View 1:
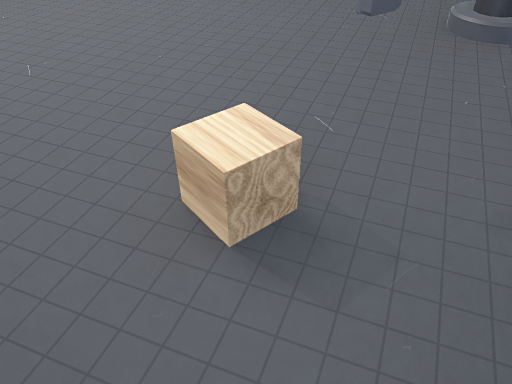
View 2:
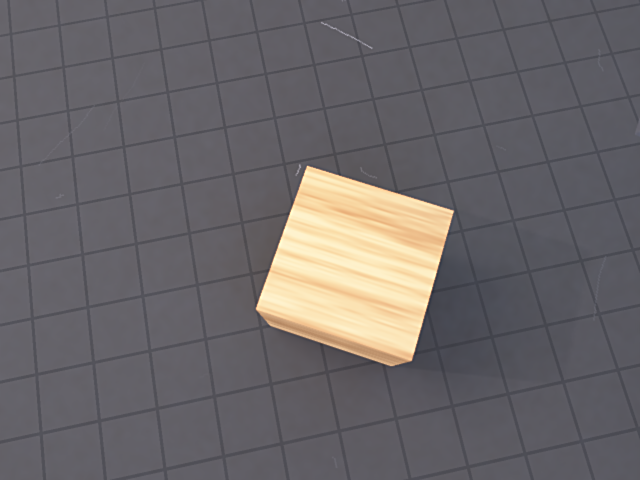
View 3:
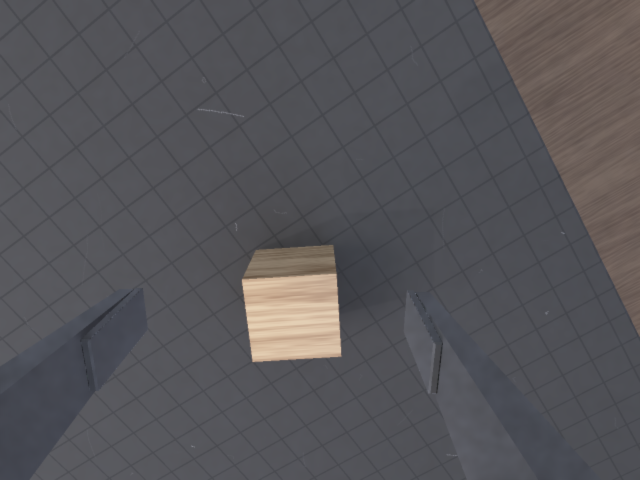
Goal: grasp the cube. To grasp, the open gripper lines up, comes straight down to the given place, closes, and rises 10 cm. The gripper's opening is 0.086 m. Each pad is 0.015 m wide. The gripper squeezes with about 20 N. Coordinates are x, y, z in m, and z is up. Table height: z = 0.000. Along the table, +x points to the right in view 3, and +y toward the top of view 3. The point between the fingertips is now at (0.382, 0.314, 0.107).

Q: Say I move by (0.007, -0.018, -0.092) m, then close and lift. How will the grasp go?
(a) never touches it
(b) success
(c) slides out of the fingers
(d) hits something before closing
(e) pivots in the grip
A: b

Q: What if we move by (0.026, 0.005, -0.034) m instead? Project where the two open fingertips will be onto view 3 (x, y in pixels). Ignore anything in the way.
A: (241, 259) and (452, 261)

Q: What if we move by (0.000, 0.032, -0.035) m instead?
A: (171, 194) and (391, 196)

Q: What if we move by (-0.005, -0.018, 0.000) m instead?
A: (137, 357) and (386, 359)

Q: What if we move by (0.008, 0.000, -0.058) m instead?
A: (214, 252) and (397, 254)

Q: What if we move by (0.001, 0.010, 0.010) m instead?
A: (132, 294) and (418, 297)

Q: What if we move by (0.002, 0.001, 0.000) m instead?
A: (150, 305) and (409, 308)
